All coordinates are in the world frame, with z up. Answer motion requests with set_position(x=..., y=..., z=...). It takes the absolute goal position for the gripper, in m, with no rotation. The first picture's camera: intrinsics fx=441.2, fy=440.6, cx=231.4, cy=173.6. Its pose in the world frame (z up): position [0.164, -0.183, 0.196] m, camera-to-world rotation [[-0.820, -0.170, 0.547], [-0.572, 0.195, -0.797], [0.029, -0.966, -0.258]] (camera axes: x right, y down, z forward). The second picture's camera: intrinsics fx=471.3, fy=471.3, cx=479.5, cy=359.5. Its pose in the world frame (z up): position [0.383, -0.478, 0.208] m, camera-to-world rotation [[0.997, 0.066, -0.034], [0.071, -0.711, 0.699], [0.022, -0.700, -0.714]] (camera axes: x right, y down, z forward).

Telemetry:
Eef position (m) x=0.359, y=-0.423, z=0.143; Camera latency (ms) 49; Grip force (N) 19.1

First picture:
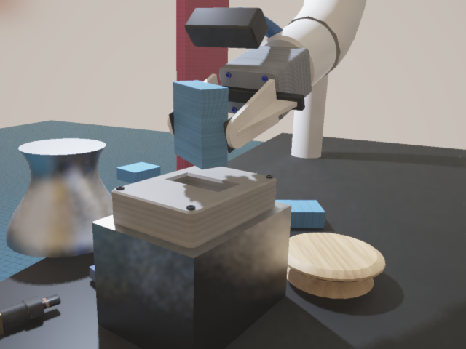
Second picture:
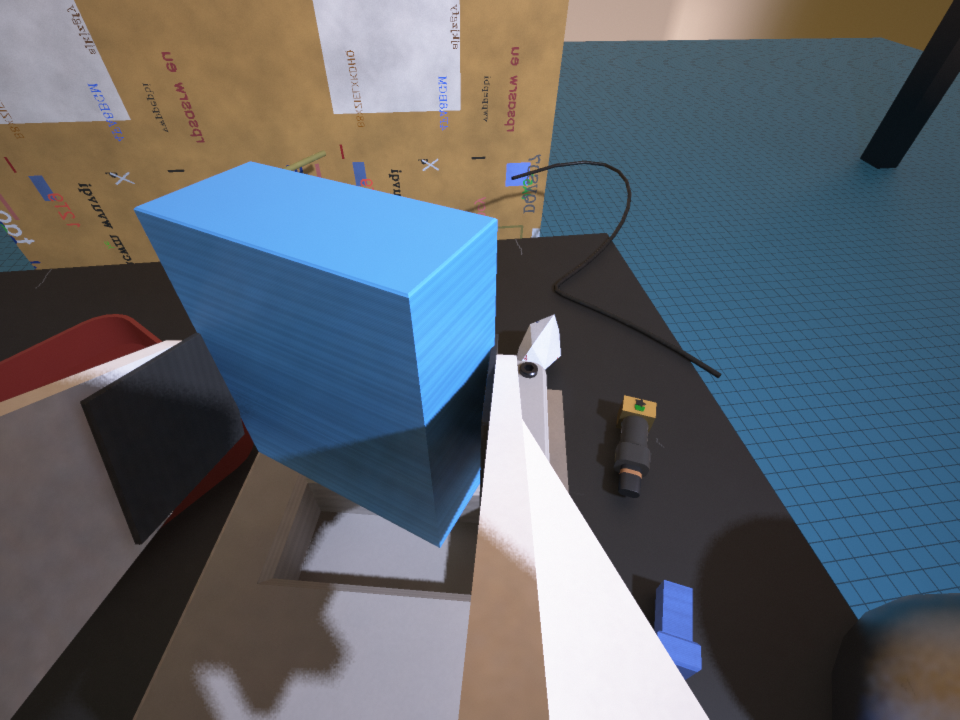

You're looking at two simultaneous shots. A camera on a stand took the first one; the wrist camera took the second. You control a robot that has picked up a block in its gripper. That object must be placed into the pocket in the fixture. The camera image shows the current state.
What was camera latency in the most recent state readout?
49 ms

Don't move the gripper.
set_position(x=0.359, y=-0.423, z=0.143)
